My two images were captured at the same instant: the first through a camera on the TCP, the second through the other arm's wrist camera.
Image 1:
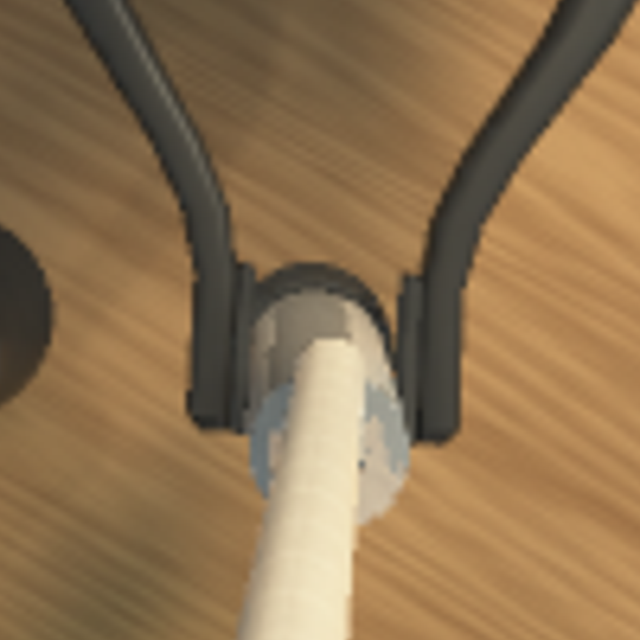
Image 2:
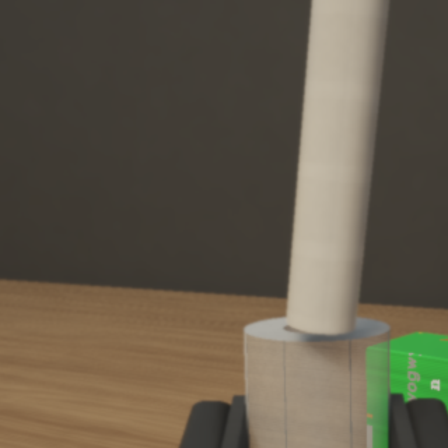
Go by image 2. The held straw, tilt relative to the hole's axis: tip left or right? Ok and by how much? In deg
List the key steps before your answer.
Tip at x=321, y=323
30 mm back along its center line: x=346, y=51
If it were straight, that would be at x=316, y=54
The difference has a component of 28.8 px right
At about 9.31 px/mm, that's 28.8 / 9.31 = 3.1 mm
Its back end leans asin(3.1 / 30) = 6° that way, so its tip points left
Answer: 6° left

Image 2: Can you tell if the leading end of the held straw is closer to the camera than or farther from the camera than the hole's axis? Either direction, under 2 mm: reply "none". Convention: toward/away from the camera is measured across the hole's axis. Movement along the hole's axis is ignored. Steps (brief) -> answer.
Image 2: tip at x=321, y=323, hole at x=316, y=327
Image 1: tip at x=331, y=373, hole at x=329, y=451
Let g be the gap along the axis, d the offset away from image 2's camera, and s the offset to the right in image 2
s ≈ 0.5 mm
In image 2 it looks 0.4 mm out along the axis: 0.98 g + 0.18 d = 0.4
In image 1 it looks -8.1 mm out along the axis: 0.36 g + 0.91 d - 0.21 s = -8.1
Solving: g = 2.2 mm, d = -9.6 mm
Answer: closer

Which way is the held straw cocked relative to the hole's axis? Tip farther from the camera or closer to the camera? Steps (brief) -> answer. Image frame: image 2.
If it were straight, the held straw would be seen about 80° from end-on
It's seen about 75° from end-on
Its back end leans 80 - 75 = 5° closer to the camera, so its tip points farther from the camera
Answer: farther
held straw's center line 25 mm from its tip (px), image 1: x=322, y=431
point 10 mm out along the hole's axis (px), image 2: x=315, y=249
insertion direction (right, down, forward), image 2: [0.02, 0.99, 0.12]
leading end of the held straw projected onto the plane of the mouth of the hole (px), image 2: x=321, y=342
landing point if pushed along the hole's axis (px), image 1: x=329, y=367
